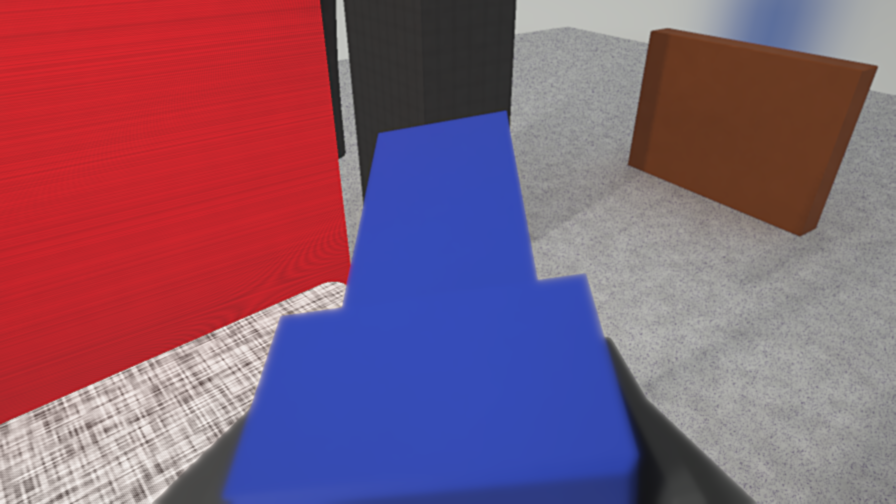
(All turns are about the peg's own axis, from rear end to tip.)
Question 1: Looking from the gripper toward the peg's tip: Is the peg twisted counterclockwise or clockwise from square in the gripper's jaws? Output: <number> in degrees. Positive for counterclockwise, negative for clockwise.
10

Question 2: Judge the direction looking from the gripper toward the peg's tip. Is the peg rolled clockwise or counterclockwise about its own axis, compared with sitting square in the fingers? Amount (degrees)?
Counterclockwise, 10°

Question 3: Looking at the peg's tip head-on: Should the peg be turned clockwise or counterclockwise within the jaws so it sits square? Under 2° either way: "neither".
Counterclockwise

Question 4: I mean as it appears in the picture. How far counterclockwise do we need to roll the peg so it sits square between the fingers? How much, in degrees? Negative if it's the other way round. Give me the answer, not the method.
-10
